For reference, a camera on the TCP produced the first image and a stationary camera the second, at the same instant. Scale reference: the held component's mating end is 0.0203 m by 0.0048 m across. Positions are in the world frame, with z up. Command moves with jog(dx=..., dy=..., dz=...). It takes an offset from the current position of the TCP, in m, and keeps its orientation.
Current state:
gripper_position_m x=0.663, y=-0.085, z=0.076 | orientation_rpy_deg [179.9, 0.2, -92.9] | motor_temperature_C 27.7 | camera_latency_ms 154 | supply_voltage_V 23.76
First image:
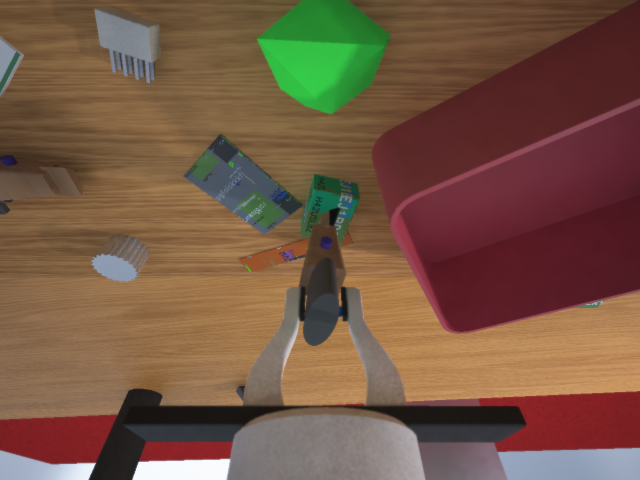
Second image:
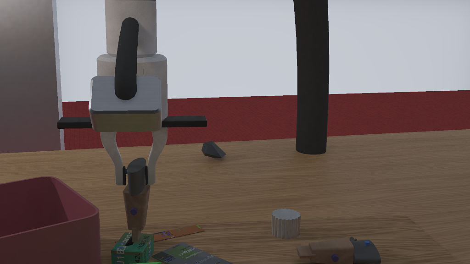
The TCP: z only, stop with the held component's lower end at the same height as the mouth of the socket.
jog(dx=0.000, dy=0.000, dz=-0.003)
